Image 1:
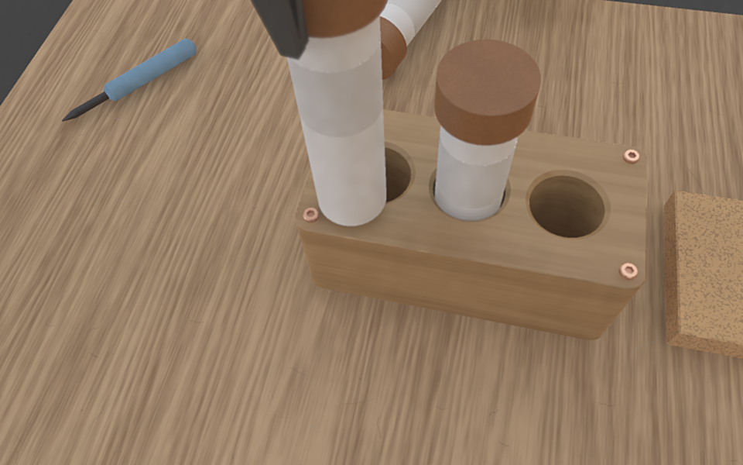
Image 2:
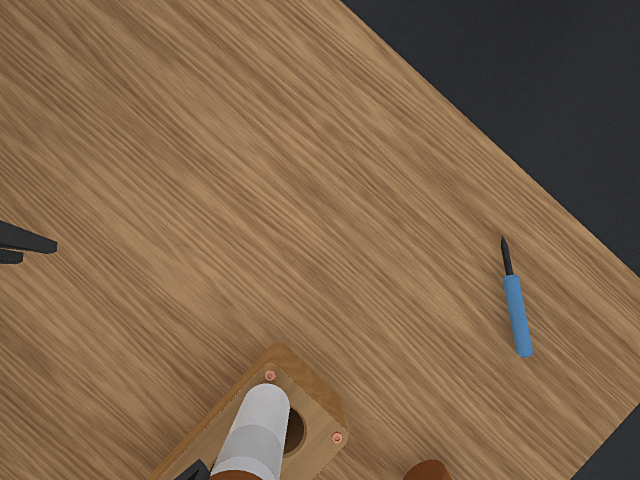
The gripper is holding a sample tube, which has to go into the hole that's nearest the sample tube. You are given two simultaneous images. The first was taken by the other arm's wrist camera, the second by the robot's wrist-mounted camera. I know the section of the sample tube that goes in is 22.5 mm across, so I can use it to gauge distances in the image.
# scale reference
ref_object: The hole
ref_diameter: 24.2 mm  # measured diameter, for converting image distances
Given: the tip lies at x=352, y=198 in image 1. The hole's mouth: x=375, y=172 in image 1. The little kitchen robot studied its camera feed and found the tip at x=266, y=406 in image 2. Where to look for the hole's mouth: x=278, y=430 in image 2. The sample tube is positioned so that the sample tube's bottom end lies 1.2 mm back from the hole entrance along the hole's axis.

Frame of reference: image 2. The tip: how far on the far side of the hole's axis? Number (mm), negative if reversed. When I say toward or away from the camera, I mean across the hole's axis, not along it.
-11
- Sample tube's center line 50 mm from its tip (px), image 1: x=339, y=91
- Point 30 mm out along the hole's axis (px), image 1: x=372, y=112
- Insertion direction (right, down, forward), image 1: [0.04, 0.50, 0.86]
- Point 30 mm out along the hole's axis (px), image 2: x=272, y=464
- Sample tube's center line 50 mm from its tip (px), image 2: x=250, y=461
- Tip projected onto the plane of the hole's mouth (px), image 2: x=266, y=405
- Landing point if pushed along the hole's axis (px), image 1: x=352, y=200
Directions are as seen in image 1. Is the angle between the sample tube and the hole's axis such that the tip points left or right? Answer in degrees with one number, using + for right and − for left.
0
